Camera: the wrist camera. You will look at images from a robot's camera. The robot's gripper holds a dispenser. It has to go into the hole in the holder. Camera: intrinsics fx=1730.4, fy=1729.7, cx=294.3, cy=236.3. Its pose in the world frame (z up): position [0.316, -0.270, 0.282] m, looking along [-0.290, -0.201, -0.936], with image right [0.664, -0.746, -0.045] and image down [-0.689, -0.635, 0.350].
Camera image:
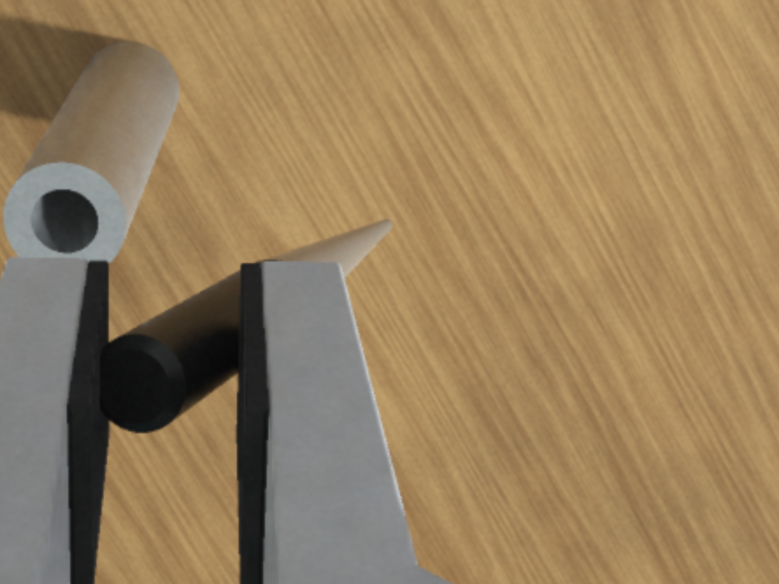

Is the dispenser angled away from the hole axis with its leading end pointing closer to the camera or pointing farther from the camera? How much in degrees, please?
8 degrees farther
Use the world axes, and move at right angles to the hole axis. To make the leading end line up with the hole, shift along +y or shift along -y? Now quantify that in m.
0.0304 m +y
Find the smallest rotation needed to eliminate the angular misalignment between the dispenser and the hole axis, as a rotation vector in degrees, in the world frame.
[17, 0, 0]
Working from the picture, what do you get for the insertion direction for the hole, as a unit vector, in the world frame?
[0.00, 0.00, -1.00]
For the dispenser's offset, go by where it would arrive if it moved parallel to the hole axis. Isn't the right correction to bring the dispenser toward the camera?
No
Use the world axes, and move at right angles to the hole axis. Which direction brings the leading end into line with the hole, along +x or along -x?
-x
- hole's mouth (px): [64, 221]
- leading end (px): [386, 224]
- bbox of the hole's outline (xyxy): [30, 189, 98, 253]
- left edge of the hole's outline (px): [31, 213]
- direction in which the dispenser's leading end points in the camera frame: [0.27, -0.15, 0.95]
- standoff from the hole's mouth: 0.0062 m
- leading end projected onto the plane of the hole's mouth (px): [386, 208]
